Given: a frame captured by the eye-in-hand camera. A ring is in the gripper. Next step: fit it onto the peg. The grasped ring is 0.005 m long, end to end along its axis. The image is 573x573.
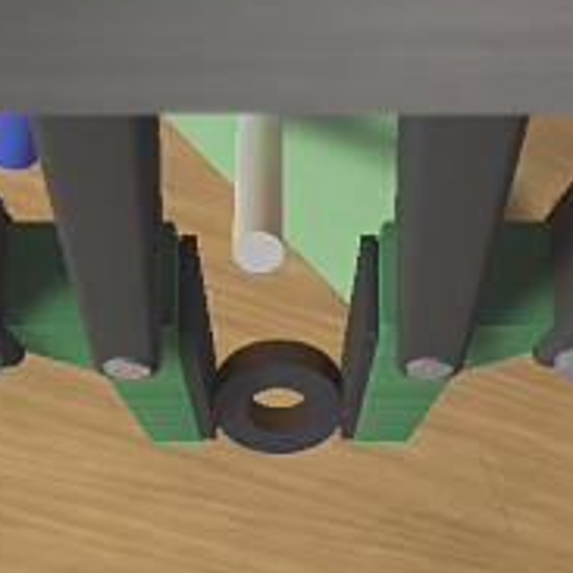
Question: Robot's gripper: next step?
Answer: Shift the ring 3 mm left and 8 mm farther from the camera. Then slide it straight on.

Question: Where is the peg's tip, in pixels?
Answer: [258, 252]

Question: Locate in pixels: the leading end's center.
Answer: [278, 385]

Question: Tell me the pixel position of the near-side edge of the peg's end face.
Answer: [258, 231]

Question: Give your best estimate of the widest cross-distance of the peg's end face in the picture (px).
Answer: 50

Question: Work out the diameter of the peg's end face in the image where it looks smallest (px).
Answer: 41

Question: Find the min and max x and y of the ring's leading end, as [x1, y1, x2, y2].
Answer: [214, 337, 342, 428]

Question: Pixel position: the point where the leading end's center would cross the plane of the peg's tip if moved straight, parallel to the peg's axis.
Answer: [278, 211]
